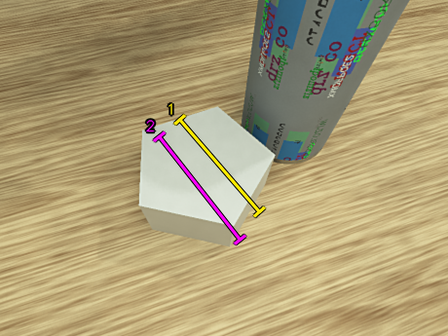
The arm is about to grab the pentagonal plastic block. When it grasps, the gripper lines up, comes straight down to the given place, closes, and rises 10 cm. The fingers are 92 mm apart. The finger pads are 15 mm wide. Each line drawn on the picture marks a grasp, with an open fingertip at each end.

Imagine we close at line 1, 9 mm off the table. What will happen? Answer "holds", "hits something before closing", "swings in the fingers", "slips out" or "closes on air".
holds
